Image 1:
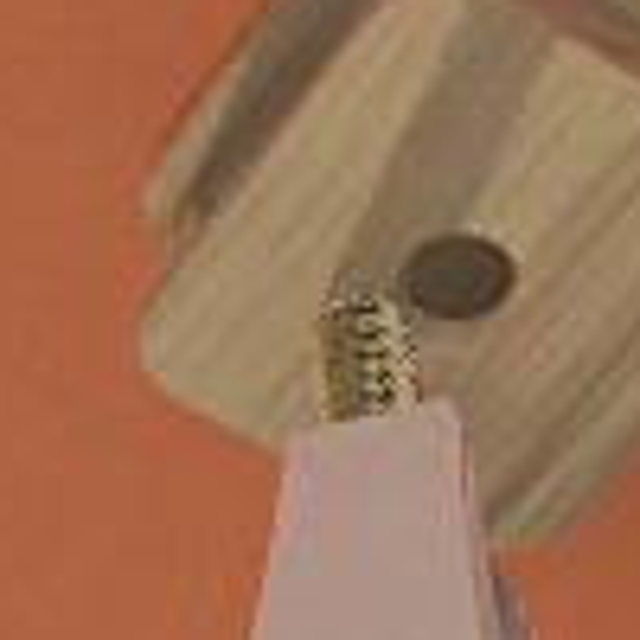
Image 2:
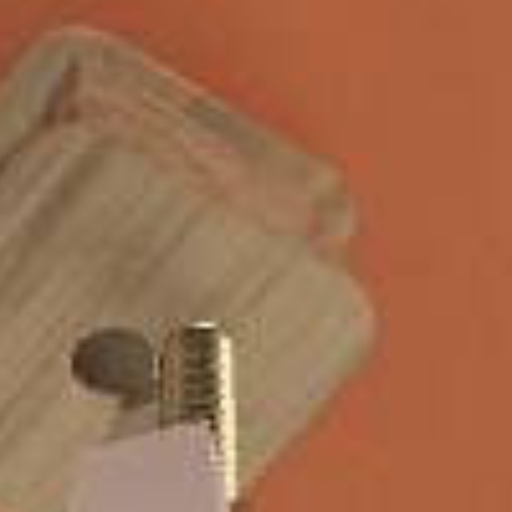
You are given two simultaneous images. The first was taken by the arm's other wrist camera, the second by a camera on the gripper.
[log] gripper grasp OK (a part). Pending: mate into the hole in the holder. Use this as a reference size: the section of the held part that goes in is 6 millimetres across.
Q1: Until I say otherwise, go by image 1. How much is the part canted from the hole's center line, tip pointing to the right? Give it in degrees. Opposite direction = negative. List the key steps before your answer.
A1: Tip at [360, 334]
10 mm back along its center line: [374, 429]
If it were straight, that would be at [369, 431]
The difference has a component of 5.4 px to the right
At about 17.85 px/mm, that's 5.4 / 17.85 = 0.3 mm
Its tail end leans asin(0.3 / 10) = 2° that way, so its tip points to the left
=> -2
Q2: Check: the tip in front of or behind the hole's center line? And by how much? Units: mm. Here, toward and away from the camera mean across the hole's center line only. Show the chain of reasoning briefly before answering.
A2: Image 1: tip at [360, 334], hole at [462, 288]
Image 2: tip at [197, 351], hole at [114, 369]
Let g be the gap along the axis, d the offset away from image 1's camera, and s the offset to the right in image 1
s ≈ -6.3 mm
In image 1 it looks 1.9 mm out along the axis: 0.55 g + 0.84 d + 0.03 s = 1.9
In image 2 it looks -1.4 mm out along the axis: 0.57 g - 0.81 d + 0.1 s = -1.4
Solving: g = 1.1 mm, d = 1.7 mm
=> 1.7 mm behind
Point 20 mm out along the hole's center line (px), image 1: [493, 487]
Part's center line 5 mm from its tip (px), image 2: [197, 390]
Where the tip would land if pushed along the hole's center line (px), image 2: [197, 343]
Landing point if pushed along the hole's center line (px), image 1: [359, 324]
